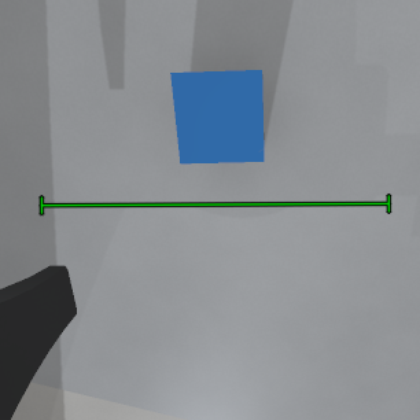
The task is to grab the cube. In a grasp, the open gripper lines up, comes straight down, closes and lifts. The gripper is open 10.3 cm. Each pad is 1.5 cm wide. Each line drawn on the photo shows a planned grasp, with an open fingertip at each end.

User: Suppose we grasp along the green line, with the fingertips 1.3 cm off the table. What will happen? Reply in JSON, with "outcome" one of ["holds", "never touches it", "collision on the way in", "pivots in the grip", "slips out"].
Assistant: {"outcome": "never touches it"}
